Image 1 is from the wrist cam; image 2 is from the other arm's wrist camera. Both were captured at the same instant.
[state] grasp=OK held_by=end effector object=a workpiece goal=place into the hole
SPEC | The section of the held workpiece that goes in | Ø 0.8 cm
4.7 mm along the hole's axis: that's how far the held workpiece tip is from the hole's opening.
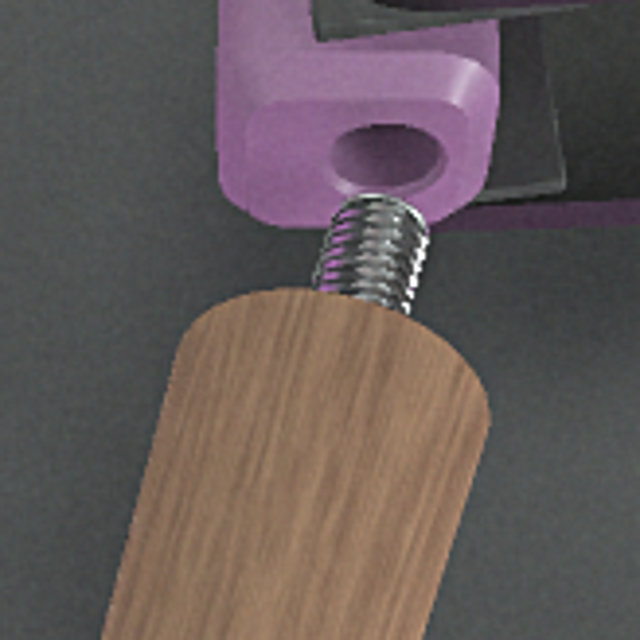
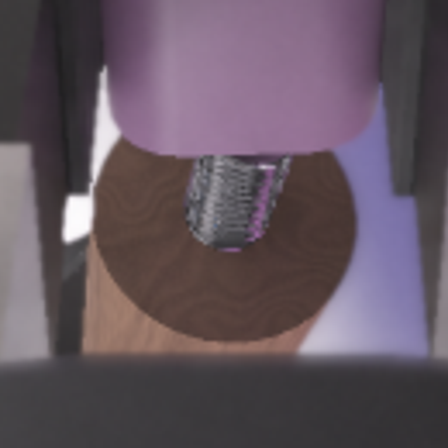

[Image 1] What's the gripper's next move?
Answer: Tilt the workpiece's tail end 13° to the right and 8° further from the camera, pivoting on its leading end. Move the workpiece 1.4 mm nearer to the camera. Then slide it straight in.
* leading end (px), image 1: (380, 224)
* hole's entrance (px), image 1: (383, 163)
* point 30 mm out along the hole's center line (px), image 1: (383, 503)
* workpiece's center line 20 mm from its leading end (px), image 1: (322, 425)
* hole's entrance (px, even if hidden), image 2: (237, 88)
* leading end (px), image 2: (254, 124)
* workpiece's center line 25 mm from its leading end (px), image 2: (215, 246)
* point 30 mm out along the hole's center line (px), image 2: (236, 304)
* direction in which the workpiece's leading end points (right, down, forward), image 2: [0.14, -0.57, -0.81]
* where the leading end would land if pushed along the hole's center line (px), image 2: (254, 86)
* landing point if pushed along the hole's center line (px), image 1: (381, 174)
